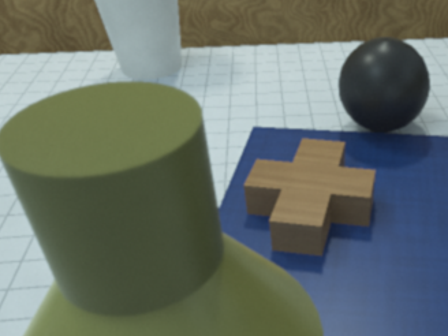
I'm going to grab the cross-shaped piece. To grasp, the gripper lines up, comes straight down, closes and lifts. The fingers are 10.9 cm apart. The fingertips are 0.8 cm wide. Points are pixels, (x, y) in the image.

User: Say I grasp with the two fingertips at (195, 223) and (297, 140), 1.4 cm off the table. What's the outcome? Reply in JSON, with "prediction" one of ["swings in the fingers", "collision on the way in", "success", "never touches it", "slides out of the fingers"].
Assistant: {"prediction": "slides out of the fingers"}
